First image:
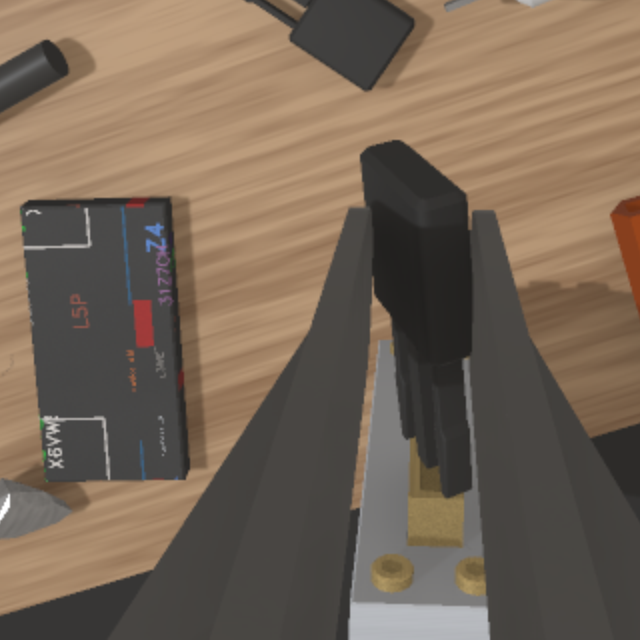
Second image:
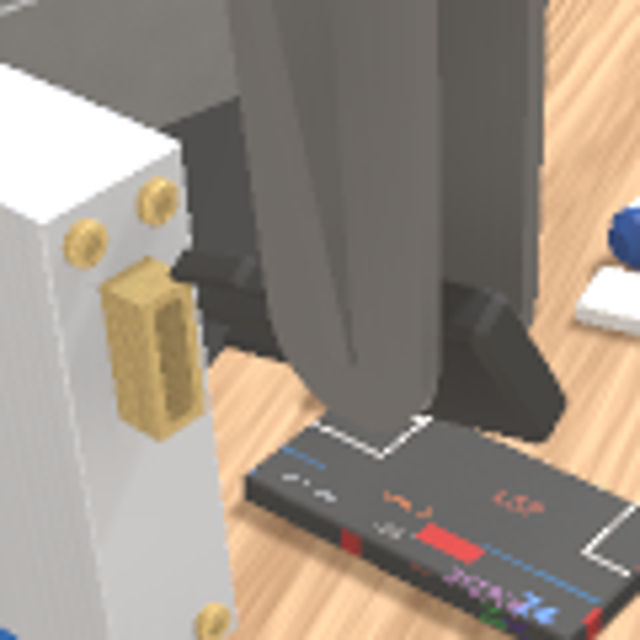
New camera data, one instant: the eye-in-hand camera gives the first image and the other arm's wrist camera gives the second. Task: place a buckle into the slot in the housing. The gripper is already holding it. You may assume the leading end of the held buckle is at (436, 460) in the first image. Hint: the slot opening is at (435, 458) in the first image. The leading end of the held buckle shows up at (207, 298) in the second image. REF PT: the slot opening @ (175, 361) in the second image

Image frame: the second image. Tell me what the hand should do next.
Tilt the buckle's rear end 10.4 deg toward the bottom of the picture and 3.3 deg to the far side, pivoting on its leading end. Turn it 24.7 deg clockwise, as seen from its rear end. Shift the buckle 8.5 mm toward the bottom of the picture and 9.0 mm to the far side. Then slide it straight in.
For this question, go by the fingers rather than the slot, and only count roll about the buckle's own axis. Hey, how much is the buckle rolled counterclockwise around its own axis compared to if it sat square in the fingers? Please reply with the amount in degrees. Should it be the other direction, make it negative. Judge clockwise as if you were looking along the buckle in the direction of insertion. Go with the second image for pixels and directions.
25.2
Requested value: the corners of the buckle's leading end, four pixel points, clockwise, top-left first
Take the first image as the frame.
(401, 433), (426, 424), (473, 488), (446, 499)
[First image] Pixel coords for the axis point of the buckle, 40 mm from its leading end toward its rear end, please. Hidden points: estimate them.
(413, 206)
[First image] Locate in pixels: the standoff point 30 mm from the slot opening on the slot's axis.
(440, 273)
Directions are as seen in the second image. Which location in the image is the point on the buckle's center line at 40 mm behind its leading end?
(485, 362)
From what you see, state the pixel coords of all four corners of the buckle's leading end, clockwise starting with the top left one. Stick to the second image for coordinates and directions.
(185, 245), (244, 321), (227, 349), (167, 274)
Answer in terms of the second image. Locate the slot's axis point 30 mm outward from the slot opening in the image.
(354, 458)
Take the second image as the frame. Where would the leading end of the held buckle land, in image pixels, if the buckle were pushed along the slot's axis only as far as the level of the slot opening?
(165, 277)
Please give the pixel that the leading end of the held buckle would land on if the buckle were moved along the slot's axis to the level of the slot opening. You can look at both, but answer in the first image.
(434, 506)
